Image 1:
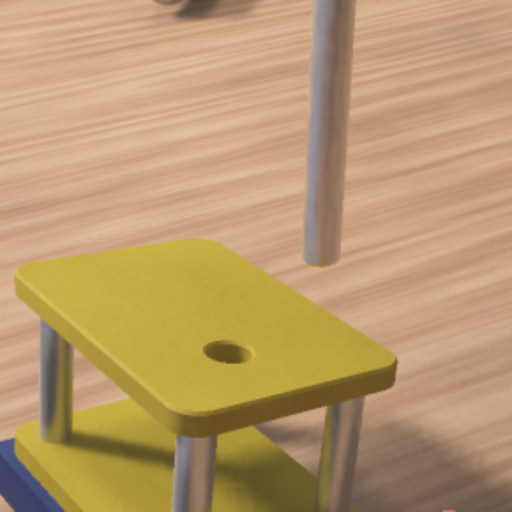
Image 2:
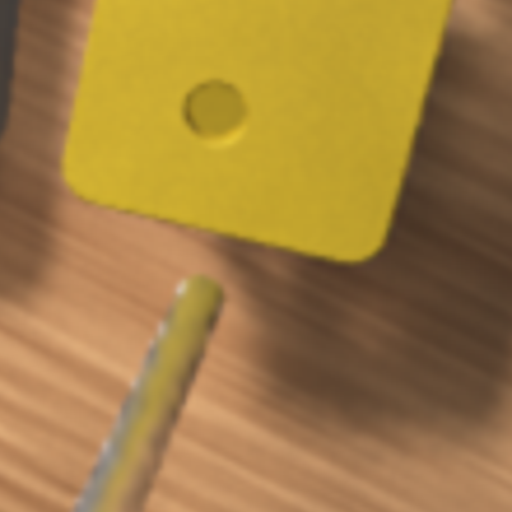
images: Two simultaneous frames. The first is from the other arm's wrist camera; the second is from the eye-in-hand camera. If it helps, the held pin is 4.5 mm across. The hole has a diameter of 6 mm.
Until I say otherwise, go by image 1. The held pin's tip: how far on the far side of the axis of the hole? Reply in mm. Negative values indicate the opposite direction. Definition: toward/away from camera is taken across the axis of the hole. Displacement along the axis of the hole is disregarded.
-8.5
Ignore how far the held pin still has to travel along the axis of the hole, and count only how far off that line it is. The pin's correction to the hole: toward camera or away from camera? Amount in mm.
Away from camera, 8.5 mm.
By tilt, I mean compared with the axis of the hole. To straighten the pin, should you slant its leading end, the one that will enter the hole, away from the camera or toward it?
toward
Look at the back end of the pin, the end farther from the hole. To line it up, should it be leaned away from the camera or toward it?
Away
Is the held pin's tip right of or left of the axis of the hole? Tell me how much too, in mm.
Right, 9.9 mm
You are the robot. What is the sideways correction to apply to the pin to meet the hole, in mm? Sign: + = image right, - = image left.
-9.9 mm
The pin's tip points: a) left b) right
b
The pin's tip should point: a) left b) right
a
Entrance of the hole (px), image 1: (229, 351)
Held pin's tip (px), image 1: (320, 260)
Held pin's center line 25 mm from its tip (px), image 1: (332, 43)
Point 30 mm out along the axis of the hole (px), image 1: (248, 121)
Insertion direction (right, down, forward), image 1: [-0.11, 0.89, 0.43]
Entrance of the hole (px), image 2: (215, 114)
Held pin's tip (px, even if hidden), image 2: (201, 296)
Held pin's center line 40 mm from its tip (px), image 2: (115, 494)
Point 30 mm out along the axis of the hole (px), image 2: (191, 205)
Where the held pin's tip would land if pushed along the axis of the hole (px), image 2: (213, 237)
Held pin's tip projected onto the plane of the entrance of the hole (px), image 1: (305, 390)
